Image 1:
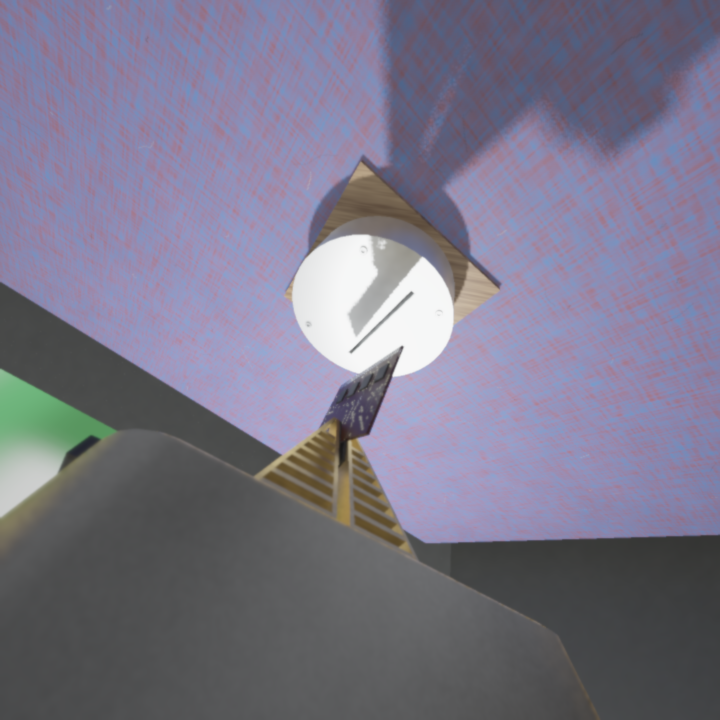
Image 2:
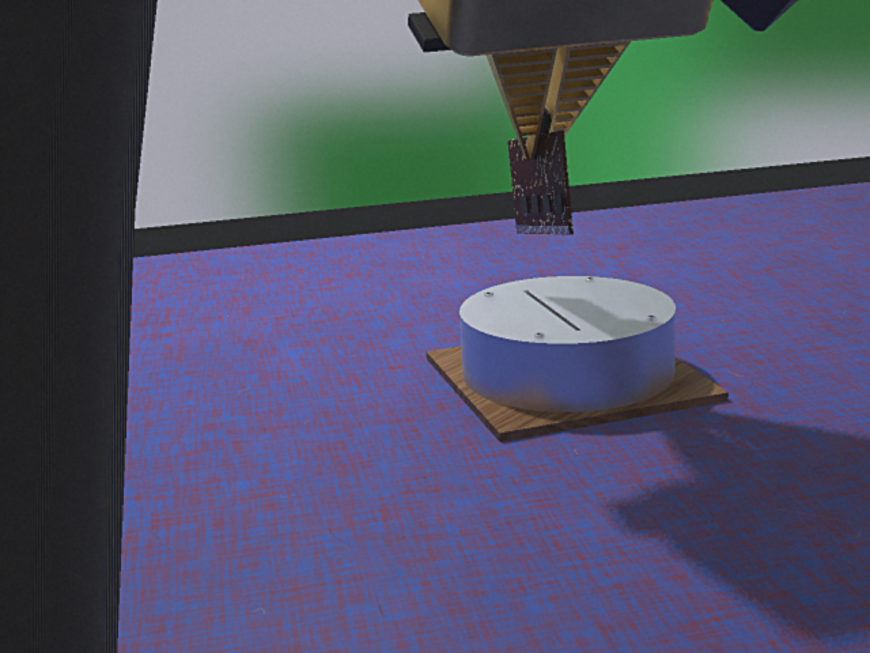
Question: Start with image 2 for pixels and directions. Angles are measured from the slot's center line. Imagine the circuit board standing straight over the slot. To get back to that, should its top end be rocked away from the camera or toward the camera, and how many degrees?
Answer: Toward the camera, 11 degrees.

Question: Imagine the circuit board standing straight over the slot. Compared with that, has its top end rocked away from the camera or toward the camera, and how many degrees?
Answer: Away from the camera, 11 degrees.

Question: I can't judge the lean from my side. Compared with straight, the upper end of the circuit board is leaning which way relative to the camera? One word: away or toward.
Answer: away

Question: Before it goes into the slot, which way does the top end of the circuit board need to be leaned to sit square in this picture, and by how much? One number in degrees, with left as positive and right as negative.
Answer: -4°

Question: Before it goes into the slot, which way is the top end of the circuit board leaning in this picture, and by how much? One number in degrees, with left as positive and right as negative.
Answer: 4°

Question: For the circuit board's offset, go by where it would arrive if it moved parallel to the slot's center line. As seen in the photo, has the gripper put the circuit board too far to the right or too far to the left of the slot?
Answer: It has put it too far to the left.

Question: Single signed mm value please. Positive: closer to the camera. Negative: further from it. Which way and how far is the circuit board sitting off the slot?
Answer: 1

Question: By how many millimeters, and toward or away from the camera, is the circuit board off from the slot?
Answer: 1 mm toward the camera.

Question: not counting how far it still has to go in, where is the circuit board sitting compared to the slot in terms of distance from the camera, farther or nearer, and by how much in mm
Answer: nearer, 1 mm
